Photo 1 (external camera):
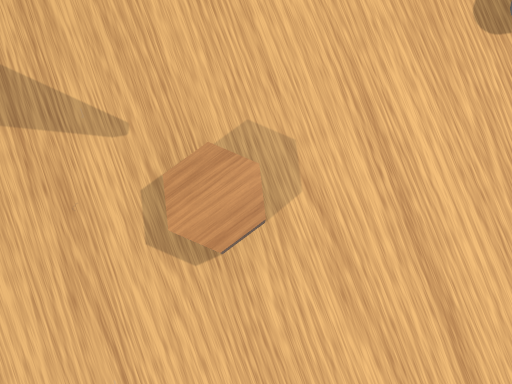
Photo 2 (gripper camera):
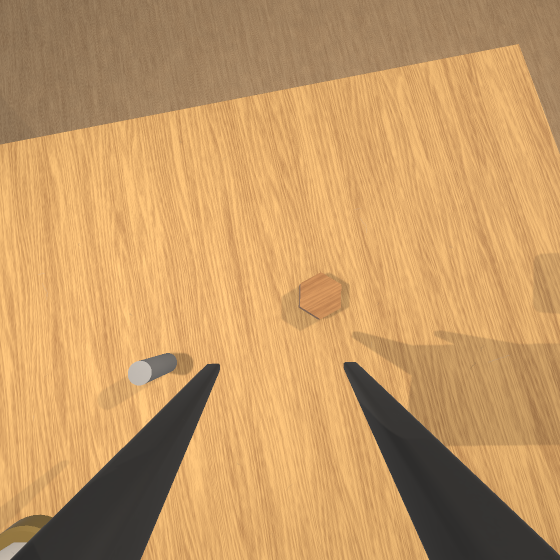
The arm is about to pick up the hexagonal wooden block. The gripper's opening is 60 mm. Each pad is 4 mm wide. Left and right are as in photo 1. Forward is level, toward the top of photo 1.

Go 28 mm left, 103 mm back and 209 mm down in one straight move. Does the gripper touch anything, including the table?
Yes.
